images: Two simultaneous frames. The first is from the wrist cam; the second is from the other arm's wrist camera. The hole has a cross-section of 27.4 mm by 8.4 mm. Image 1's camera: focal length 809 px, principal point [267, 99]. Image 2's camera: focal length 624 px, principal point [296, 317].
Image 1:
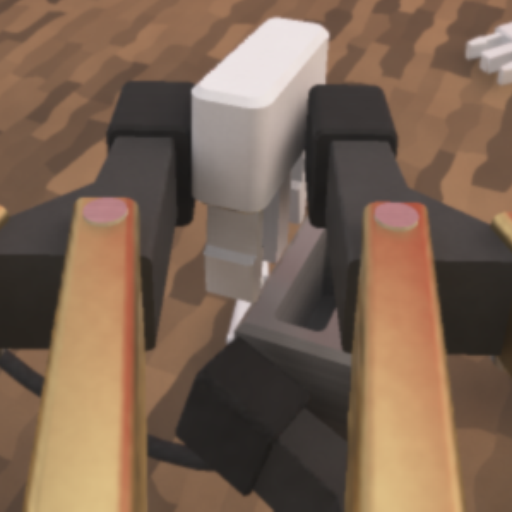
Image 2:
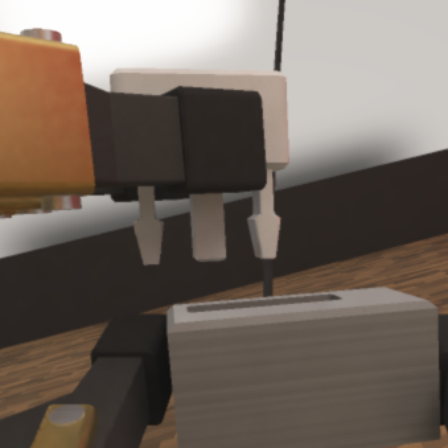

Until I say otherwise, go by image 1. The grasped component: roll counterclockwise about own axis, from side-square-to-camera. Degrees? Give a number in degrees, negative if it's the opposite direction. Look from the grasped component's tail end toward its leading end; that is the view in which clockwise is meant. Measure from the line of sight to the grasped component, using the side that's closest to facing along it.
-19
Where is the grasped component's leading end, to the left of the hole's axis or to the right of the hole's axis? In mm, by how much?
10.9 mm left
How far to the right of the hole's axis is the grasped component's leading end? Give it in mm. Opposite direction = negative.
-10.9
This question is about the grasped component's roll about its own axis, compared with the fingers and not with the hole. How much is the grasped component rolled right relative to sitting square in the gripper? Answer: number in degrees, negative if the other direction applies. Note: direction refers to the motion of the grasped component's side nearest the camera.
-20
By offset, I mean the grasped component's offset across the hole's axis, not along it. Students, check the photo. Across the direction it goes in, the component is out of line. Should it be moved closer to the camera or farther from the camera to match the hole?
Farther
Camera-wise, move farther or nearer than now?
Farther
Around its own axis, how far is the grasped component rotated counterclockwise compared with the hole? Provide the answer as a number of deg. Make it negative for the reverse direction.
2
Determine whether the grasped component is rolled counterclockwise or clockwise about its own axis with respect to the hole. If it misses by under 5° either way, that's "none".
none
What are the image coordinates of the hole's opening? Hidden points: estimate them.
[325, 273]
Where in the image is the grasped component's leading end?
[258, 250]
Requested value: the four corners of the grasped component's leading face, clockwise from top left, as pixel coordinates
[261, 206], [304, 216], [254, 304], [205, 290]
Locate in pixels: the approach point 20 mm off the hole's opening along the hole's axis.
[332, 168]
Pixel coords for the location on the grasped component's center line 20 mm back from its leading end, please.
[263, 136]
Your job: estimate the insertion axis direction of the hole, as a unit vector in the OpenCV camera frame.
[-0.02, 0.90, 0.44]
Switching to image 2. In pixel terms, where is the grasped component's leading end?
[209, 259]
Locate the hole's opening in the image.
[264, 302]
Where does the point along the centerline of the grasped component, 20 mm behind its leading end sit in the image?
[203, 150]
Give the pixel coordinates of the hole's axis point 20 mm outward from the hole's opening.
[256, 189]
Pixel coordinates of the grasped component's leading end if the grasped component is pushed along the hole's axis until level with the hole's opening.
[212, 301]
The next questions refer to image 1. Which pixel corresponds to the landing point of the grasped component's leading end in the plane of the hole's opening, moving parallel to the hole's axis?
[257, 290]
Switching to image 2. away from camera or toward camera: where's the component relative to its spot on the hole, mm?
away from camera, 7.6 mm
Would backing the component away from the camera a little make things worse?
Yes
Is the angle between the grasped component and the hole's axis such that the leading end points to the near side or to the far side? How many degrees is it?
0°
